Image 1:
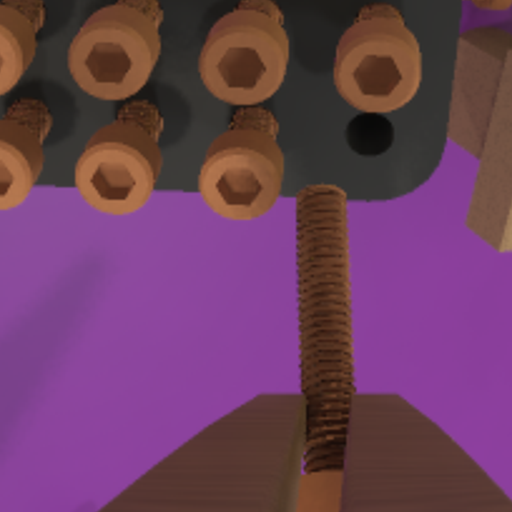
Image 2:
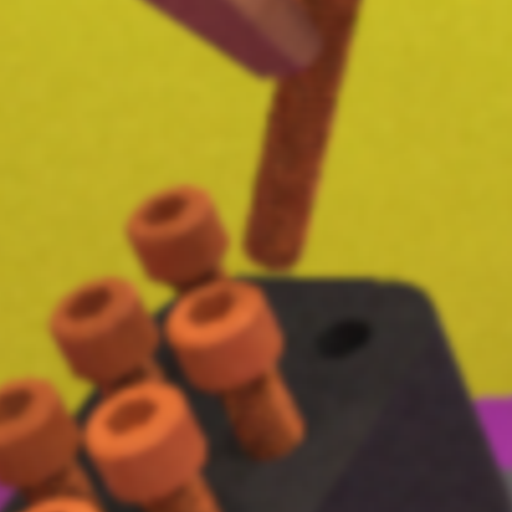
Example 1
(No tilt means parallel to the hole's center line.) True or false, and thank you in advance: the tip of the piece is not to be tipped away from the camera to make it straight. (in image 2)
True
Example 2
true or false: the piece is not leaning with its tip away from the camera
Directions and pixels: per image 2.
false
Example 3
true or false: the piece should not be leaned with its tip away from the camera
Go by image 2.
true
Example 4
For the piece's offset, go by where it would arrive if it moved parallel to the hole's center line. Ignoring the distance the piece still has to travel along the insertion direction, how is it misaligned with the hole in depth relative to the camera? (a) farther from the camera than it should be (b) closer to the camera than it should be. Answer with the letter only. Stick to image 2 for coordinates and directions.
b
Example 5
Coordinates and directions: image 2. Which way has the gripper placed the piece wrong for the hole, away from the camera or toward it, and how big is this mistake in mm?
Toward the camera, 6.1 mm.
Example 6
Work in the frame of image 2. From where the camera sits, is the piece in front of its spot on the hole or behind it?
in front
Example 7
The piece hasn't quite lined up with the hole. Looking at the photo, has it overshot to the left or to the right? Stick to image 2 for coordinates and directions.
It has overshot to the left.
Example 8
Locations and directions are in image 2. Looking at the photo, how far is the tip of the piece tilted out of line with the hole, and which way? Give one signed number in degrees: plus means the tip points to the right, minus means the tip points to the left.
-26°
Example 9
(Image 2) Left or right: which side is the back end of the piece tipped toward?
Right
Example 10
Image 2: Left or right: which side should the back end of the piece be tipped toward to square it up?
Left
